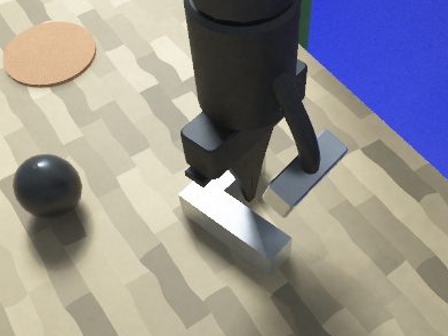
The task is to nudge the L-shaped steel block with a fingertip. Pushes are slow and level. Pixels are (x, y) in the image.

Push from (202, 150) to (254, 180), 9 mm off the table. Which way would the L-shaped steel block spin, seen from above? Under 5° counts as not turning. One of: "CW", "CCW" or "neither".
CW
